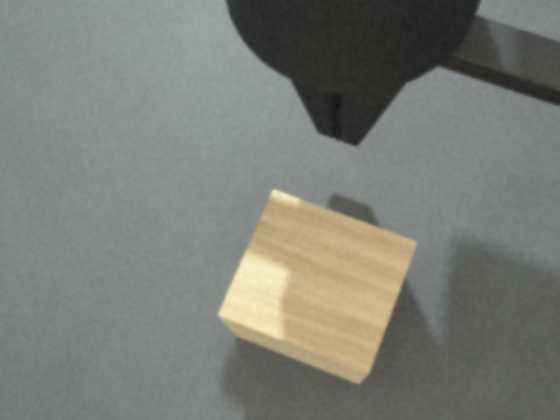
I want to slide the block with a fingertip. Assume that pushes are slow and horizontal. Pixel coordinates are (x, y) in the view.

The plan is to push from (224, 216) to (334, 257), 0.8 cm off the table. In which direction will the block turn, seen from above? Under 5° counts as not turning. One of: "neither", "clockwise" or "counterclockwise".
clockwise

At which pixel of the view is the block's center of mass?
(318, 292)

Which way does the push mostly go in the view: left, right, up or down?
right
